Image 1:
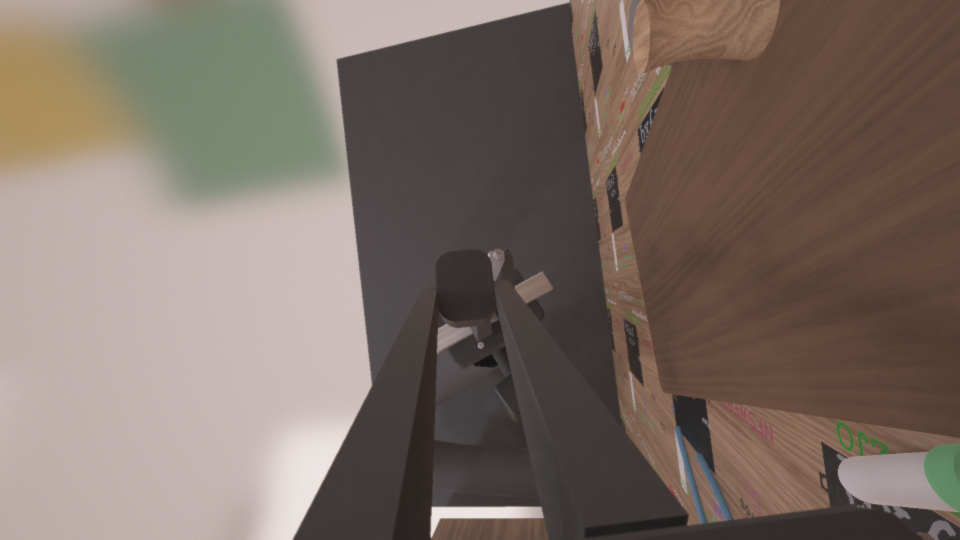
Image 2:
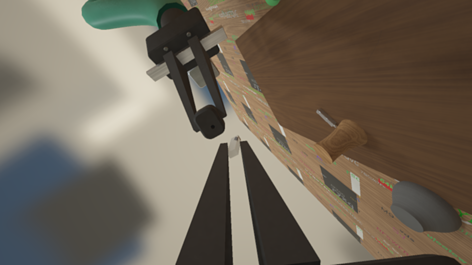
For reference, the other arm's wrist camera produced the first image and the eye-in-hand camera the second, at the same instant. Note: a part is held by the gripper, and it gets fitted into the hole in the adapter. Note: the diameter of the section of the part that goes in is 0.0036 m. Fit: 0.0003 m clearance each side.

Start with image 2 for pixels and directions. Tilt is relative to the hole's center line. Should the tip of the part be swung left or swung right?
It should be swung left.
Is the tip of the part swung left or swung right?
It's swung right.
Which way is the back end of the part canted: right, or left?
It's canted left.
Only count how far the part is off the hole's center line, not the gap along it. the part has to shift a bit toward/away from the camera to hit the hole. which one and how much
toward, 7.2 mm
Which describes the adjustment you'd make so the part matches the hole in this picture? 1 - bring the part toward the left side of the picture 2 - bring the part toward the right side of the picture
1
